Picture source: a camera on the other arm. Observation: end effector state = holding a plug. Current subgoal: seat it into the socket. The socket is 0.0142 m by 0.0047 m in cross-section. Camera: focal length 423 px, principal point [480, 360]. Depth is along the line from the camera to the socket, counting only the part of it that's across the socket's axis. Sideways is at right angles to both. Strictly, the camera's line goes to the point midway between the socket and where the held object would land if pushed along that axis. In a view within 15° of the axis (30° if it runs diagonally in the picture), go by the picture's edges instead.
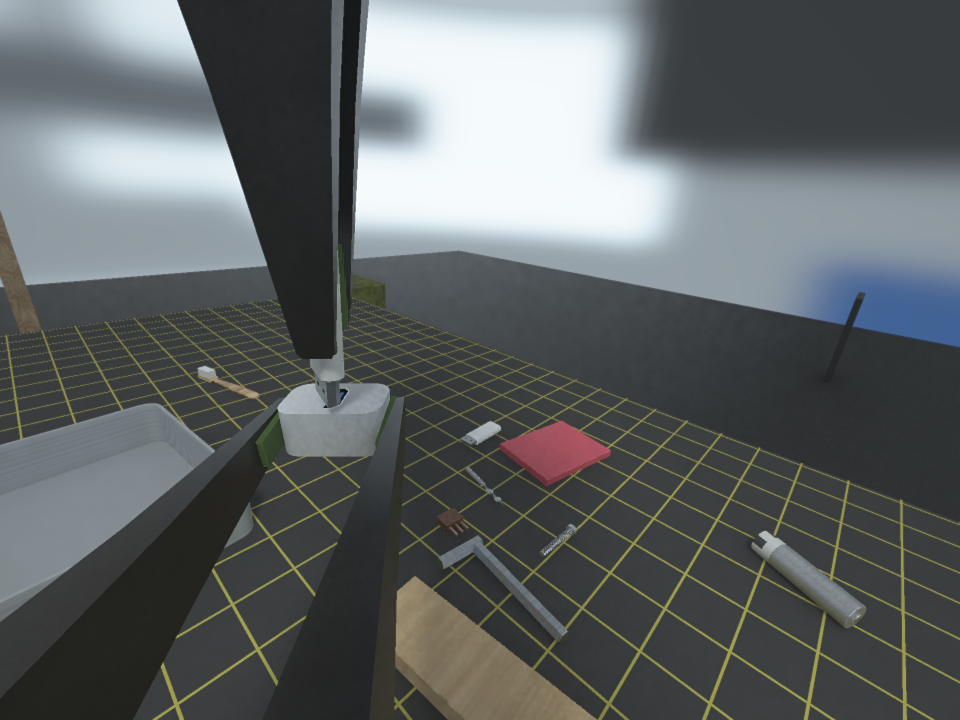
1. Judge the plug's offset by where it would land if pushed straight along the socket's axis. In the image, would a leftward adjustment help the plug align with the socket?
No
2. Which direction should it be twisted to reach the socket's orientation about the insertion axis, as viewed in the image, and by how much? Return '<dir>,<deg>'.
clockwise,34
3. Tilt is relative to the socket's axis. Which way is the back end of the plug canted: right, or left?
It's canted right.
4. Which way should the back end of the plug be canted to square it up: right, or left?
It should be canted left.
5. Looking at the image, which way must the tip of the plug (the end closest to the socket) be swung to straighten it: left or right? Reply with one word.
right
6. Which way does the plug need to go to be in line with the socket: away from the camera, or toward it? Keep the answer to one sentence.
It needs to go away from the camera.
